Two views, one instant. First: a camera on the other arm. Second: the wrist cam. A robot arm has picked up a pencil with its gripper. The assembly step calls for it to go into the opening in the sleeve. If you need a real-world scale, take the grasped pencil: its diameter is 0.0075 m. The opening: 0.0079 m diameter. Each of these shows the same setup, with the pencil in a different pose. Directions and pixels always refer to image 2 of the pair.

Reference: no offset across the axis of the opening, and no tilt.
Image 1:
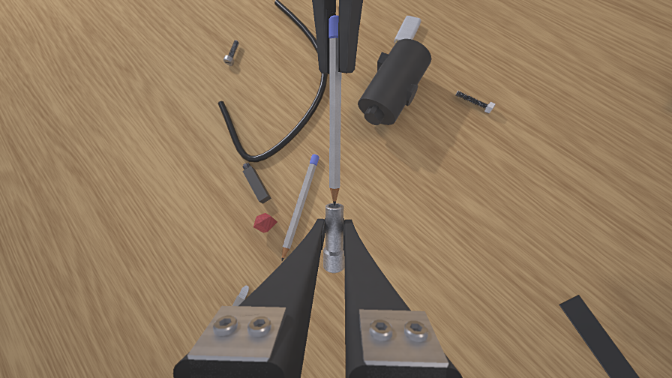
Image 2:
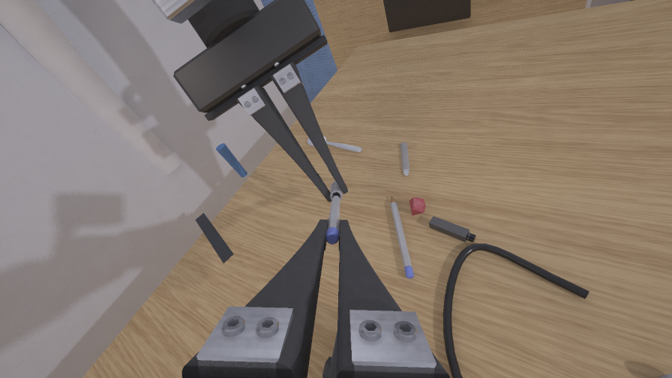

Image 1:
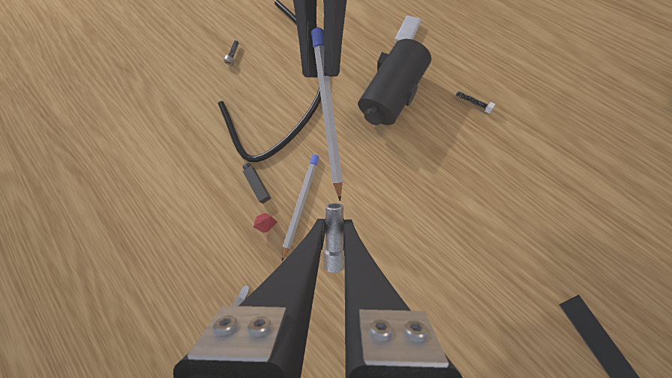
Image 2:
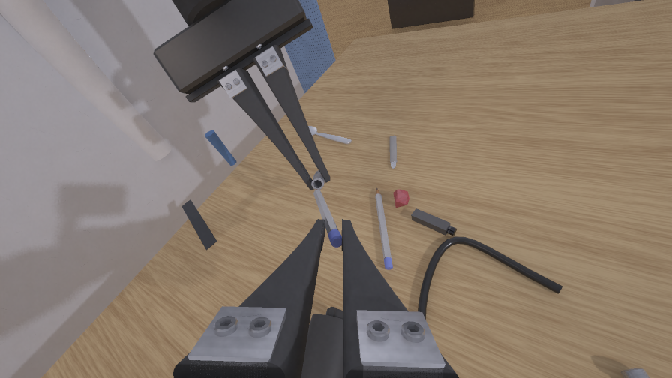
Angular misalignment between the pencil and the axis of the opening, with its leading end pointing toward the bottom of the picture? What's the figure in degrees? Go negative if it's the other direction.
-5
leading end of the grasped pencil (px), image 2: (315, 189)
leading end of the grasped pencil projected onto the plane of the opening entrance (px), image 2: (316, 188)
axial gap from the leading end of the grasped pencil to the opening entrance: 2.3 mm
